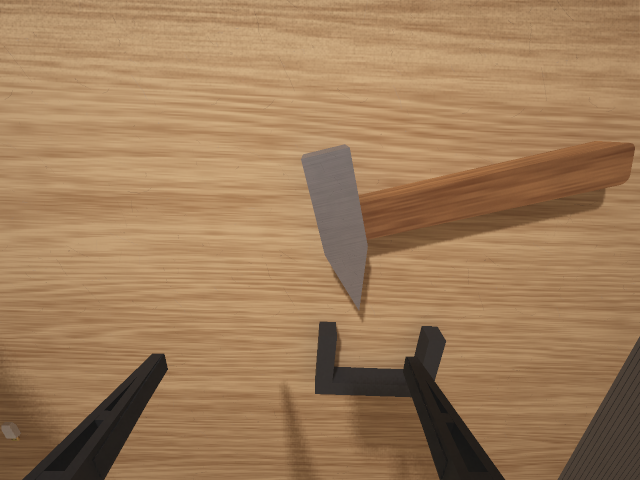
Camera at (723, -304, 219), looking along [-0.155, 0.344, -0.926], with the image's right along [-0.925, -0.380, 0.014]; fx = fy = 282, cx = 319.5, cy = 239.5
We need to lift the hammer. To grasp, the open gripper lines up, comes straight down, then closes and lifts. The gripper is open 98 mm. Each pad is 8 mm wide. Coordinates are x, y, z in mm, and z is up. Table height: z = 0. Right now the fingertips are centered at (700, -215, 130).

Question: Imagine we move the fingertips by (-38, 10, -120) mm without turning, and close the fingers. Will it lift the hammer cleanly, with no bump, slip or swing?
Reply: No.
